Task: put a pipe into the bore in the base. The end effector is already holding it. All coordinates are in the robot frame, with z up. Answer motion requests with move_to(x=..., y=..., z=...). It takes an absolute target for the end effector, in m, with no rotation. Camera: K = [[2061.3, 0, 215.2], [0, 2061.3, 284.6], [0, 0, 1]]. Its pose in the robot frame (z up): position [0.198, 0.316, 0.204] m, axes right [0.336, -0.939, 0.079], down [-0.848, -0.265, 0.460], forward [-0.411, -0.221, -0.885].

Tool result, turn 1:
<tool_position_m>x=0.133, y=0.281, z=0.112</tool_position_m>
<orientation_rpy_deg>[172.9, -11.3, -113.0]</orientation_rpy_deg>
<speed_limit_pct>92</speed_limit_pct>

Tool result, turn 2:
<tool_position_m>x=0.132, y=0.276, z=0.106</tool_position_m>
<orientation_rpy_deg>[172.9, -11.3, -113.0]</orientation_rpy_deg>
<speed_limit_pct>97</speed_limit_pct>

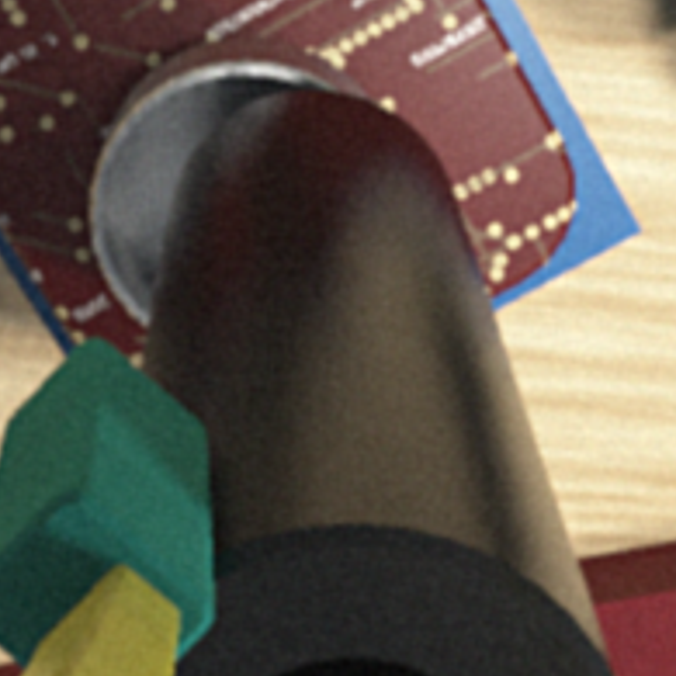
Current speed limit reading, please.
97%
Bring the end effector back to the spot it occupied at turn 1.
move_to(x=0.133, y=0.281, z=0.112)
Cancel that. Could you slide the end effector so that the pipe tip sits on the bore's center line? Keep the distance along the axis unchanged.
move_to(x=0.130, y=0.282, z=0.105)
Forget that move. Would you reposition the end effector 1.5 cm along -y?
move_to(x=0.132, y=0.261, z=0.106)
